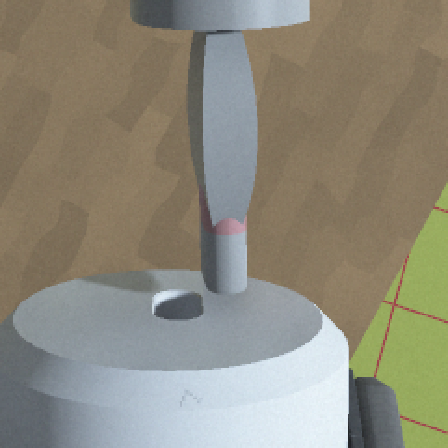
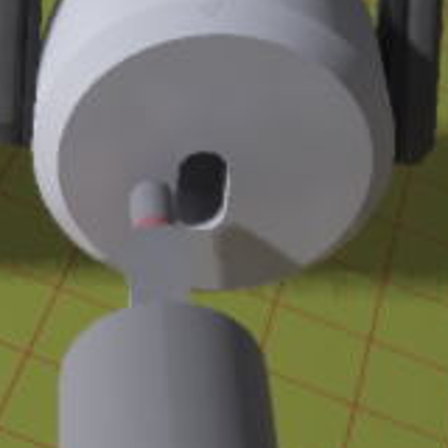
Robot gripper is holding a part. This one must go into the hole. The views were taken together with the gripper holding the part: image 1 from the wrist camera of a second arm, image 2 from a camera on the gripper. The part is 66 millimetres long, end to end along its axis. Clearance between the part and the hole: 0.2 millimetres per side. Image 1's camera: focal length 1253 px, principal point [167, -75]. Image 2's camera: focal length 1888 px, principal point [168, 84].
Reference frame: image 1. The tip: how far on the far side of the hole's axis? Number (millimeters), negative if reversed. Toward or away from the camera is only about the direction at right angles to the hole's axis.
+1.6

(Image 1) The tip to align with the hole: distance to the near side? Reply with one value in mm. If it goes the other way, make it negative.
+1.6

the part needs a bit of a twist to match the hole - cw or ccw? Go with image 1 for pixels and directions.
cw

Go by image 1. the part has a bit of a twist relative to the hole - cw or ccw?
ccw

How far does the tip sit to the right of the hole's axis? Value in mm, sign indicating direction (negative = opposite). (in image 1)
+4.2

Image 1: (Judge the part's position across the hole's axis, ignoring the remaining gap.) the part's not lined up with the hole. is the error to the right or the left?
to the right

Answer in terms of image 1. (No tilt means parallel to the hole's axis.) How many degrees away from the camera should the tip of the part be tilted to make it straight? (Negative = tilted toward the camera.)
-1.9°

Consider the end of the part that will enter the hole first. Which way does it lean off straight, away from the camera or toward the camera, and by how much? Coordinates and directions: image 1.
Away from the camera, 1.9°

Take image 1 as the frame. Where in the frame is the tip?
[223, 280]

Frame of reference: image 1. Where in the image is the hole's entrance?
[177, 304]

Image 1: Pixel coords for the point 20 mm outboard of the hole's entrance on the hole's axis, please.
[178, 84]

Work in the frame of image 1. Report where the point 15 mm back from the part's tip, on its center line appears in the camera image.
[220, 118]

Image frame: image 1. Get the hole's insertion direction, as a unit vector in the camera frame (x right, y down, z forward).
[0.00, 1.00, 0.01]

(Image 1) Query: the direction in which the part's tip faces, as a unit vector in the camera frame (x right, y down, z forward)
[0.02, 1.00, 0.05]

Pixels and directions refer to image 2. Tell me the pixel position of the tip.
[152, 215]

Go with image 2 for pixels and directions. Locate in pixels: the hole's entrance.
[201, 191]

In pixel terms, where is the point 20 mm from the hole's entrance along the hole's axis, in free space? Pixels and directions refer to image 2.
[209, 344]

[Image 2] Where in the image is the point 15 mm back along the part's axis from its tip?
[159, 324]

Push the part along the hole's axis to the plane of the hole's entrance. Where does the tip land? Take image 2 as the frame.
[152, 202]

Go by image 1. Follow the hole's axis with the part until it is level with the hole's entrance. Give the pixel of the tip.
[223, 299]

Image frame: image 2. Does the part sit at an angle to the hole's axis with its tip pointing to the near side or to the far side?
far side

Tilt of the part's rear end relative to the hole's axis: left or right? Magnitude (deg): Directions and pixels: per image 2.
right, 1.8 degrees

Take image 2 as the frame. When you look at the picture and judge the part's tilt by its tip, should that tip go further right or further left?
The tip should go further right.
